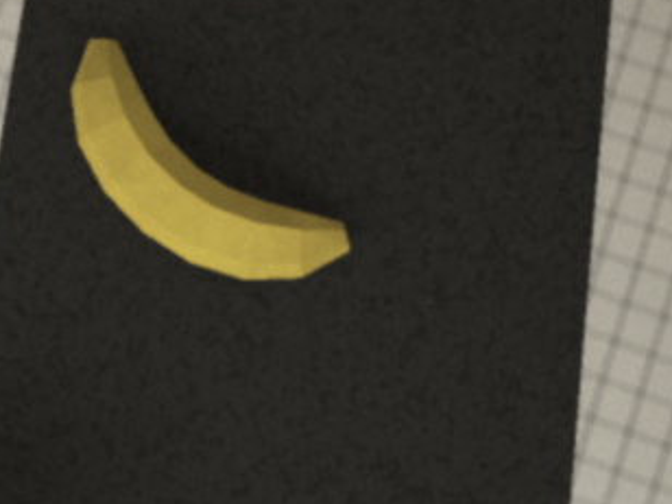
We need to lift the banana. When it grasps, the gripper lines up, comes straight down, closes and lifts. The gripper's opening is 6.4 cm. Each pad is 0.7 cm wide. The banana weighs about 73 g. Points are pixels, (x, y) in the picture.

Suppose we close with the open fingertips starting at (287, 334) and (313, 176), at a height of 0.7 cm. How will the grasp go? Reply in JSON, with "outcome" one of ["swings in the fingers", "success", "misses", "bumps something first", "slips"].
{"outcome": "success"}
